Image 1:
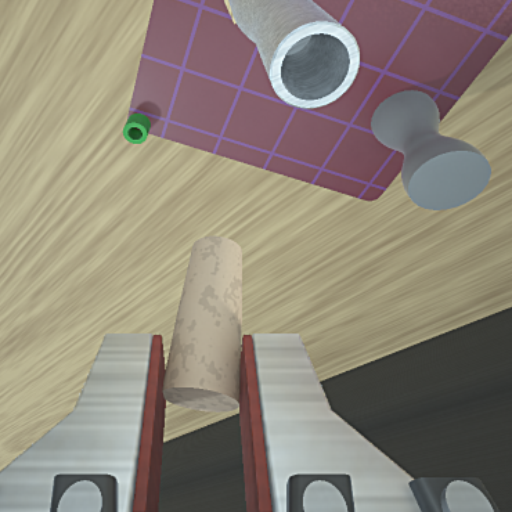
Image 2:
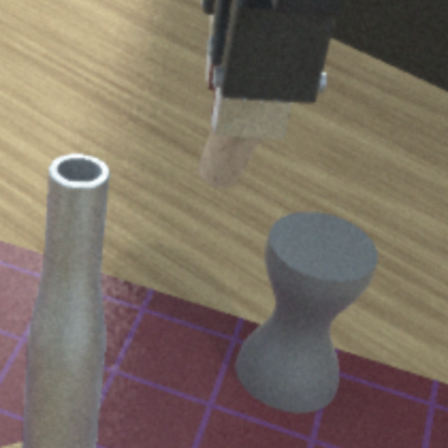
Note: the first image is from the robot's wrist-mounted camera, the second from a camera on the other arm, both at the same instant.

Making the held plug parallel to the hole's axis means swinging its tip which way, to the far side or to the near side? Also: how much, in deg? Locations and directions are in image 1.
Far side, 9°
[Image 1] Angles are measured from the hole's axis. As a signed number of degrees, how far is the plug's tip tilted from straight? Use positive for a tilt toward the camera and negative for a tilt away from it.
+9°
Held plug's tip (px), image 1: x=217, y=250
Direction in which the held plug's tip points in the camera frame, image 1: [0.13, -0.71, 0.69]
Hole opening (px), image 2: x=79, y=170
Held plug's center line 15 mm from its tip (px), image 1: x=209, y=319
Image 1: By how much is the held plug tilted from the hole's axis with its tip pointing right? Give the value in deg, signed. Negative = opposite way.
+10
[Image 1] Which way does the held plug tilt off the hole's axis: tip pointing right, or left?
Right
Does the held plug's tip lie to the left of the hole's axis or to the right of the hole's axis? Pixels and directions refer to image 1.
Left
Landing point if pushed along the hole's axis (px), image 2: x=211, y=216
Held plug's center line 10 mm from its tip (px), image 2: x=230, y=144
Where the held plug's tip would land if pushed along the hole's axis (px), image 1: x=215, y=210
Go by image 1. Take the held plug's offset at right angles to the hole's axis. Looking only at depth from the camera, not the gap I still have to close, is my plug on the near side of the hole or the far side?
It's on the far side.
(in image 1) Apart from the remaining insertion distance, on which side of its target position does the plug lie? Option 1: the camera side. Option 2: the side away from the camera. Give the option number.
2
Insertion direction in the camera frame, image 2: [0.00, 0.86, 0.51]
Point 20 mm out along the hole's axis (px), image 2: x=83, y=107
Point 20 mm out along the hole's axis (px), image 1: x=348, y=115
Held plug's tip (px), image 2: x=217, y=174
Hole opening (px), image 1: x=314, y=68
